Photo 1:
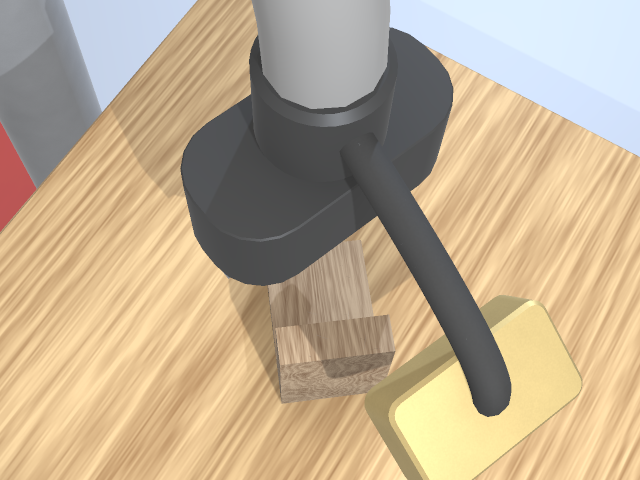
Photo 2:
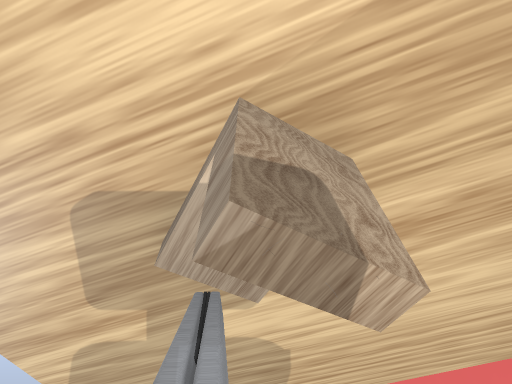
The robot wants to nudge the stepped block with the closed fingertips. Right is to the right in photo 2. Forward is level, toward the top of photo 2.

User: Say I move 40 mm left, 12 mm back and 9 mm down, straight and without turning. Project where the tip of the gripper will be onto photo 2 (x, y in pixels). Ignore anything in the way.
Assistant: (122, 306)

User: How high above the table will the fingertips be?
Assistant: 19 mm

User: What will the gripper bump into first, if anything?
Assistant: Nothing
